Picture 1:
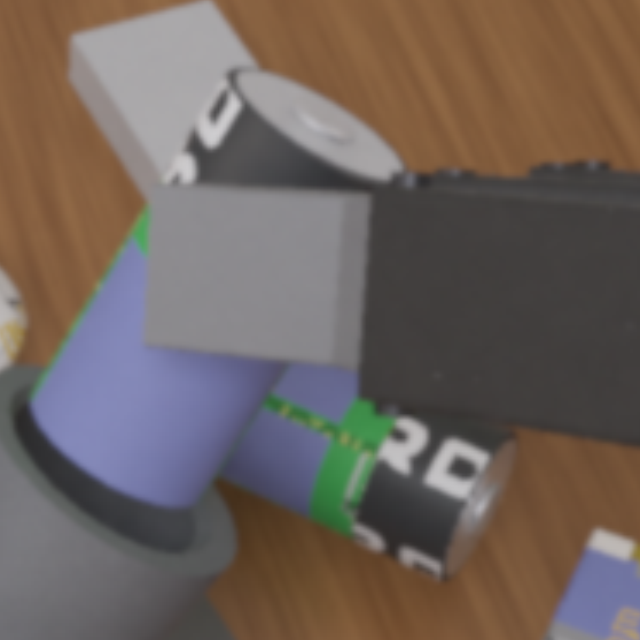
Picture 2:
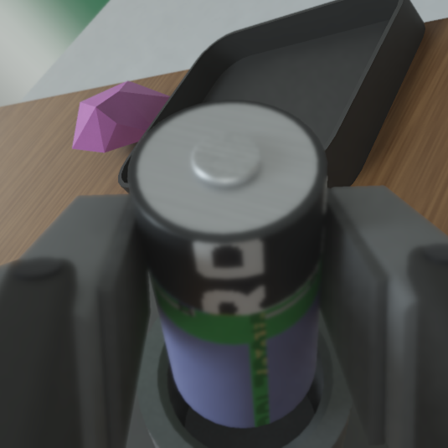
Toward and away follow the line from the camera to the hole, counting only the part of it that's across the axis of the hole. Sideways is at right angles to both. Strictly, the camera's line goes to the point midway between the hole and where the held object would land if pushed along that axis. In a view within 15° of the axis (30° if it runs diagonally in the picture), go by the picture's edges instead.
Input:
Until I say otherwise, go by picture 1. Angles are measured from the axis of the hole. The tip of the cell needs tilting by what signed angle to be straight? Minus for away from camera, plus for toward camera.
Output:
-2°

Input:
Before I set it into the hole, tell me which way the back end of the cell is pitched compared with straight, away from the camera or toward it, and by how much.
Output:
Away from the camera by 2°

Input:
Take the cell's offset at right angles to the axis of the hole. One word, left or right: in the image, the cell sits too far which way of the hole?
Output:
left

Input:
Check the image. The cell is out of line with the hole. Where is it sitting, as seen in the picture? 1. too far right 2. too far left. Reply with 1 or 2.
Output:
2

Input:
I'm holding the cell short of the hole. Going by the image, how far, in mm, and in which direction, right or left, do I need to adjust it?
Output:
1 mm, right

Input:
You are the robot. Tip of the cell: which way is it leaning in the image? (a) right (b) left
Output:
a

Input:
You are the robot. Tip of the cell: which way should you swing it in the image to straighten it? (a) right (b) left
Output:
b

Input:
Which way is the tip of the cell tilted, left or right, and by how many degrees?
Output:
Right, 5 degrees
